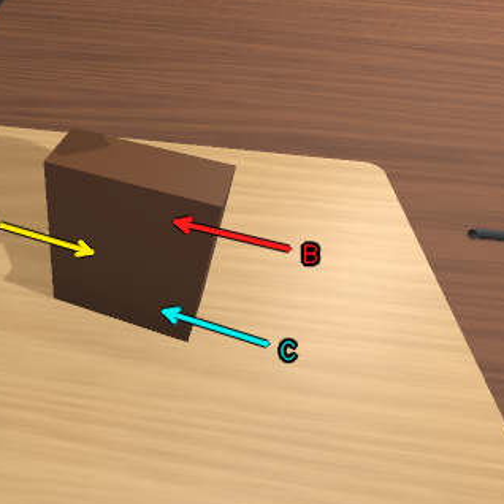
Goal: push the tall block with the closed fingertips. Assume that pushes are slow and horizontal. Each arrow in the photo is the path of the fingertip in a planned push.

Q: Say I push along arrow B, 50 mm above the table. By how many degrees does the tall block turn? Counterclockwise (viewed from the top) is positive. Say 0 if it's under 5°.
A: 0
